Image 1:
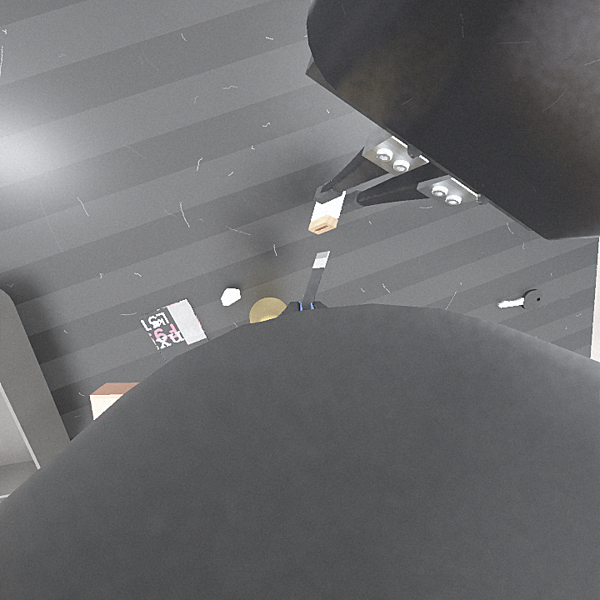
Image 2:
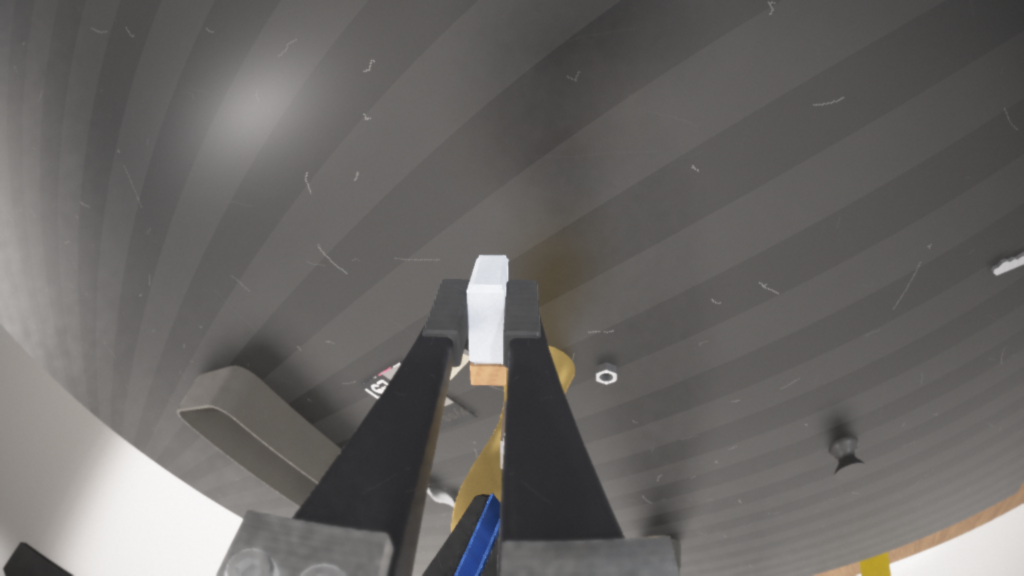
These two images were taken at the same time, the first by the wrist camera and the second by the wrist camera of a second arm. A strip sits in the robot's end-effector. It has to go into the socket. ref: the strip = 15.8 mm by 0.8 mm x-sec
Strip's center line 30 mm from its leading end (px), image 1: (308, 299)
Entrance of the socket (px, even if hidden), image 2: (491, 359)
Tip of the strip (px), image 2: (504, 420)
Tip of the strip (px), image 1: (323, 252)
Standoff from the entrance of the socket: 15.1 mm
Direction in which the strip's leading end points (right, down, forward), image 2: [0.00, -0.91, -0.41]
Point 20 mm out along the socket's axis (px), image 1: (312, 259)

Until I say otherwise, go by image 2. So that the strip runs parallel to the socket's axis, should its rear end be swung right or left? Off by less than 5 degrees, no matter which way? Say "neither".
neither
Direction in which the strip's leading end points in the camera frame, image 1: [0.30, -0.95, 0.04]

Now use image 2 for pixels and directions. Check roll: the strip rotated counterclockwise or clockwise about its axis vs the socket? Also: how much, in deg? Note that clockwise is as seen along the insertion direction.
Counterclockwise, 2 degrees

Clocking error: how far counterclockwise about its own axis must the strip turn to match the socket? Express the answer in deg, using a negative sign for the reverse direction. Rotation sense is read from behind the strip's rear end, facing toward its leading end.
-2
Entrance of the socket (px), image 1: (321, 228)

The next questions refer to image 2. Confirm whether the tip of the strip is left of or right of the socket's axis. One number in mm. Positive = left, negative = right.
-3.0

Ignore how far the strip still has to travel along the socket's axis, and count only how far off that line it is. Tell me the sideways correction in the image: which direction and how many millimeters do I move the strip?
Left, 3.0 mm
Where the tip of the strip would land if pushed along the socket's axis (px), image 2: (503, 370)
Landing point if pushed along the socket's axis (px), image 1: (329, 229)

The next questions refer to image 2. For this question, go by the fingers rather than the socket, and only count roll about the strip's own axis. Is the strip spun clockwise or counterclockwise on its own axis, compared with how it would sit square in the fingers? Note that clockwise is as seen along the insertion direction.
Clockwise

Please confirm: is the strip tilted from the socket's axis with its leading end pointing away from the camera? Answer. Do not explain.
No

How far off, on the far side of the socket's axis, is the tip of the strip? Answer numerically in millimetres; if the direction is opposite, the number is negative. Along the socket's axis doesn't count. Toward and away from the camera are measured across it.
-5.4

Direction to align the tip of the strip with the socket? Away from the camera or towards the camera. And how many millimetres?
Away, 5.4 mm

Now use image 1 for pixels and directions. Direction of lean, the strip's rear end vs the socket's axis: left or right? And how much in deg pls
Left, 1 degree

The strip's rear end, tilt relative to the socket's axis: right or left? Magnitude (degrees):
Left, 1 degree
